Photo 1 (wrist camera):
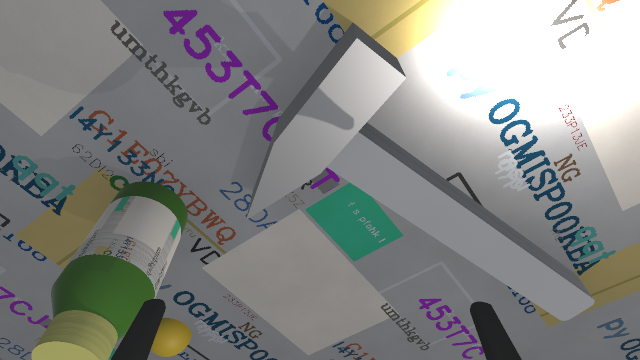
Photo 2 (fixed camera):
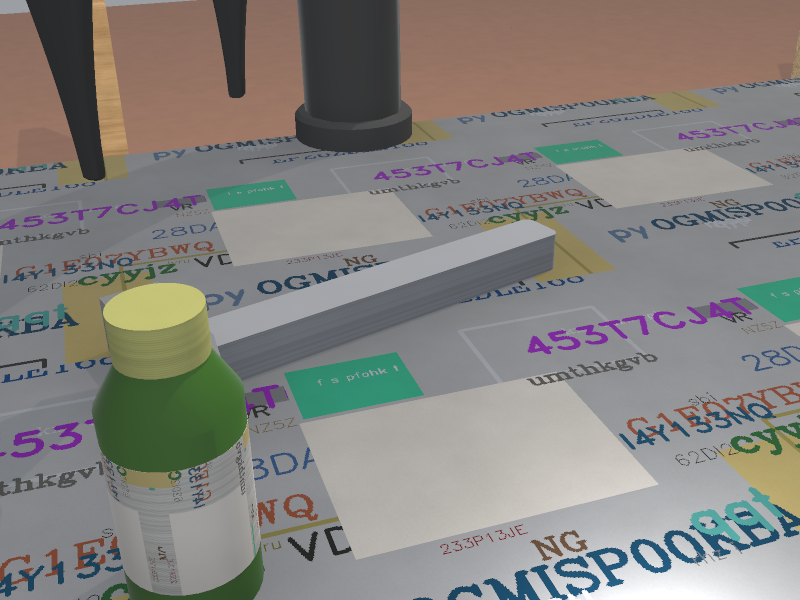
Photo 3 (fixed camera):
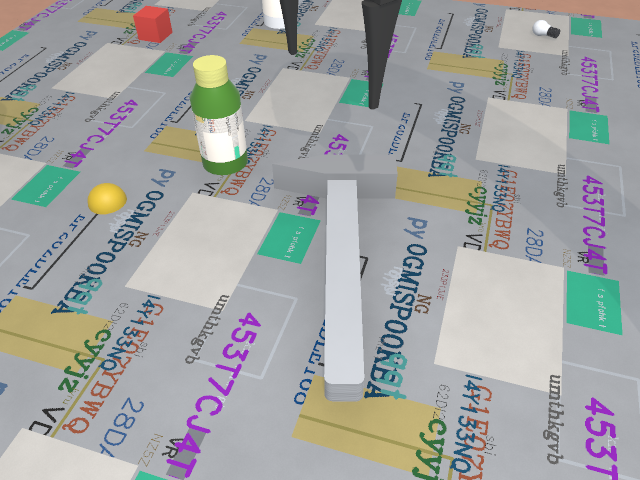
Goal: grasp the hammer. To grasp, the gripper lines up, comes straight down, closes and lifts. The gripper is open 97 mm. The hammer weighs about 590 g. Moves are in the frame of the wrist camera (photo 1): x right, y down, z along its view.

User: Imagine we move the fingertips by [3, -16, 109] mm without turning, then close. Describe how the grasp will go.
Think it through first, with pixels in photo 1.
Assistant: Open fingertips: [239, 220] and [409, 222]
Their height above the table: 16 mm
Way in: a finger hits the hammer at [418, 224].
Answer: A finger hits the hammer on the way in.

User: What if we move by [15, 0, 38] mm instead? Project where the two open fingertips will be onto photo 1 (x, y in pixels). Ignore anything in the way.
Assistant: [236, 277] and [475, 279]

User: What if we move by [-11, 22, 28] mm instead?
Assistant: [162, 341] and [415, 343]

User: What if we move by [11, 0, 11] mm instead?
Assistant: [209, 294] and [491, 297]
